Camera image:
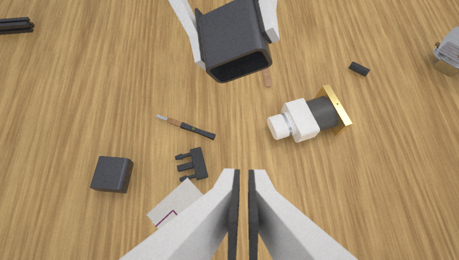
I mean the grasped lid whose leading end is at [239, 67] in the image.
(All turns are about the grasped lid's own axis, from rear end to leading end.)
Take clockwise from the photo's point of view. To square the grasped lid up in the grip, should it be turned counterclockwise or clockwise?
counterclockwise
